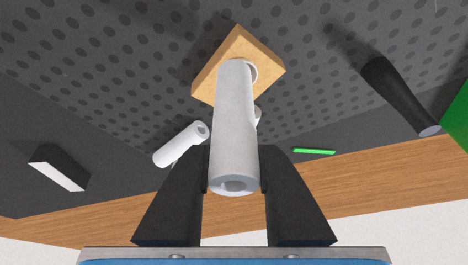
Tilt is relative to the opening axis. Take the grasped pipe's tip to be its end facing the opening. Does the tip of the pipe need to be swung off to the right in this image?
No.
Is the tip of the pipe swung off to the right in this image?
Yes.
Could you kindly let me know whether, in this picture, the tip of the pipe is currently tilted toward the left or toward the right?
The tip is tilted toward the right.
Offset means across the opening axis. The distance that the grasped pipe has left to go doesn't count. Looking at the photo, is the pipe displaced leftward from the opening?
Yes
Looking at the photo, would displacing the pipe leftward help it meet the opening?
No
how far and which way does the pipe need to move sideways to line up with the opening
5.3 mm right
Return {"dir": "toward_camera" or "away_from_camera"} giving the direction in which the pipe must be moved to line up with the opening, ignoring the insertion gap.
{"dir": "away_from_camera"}
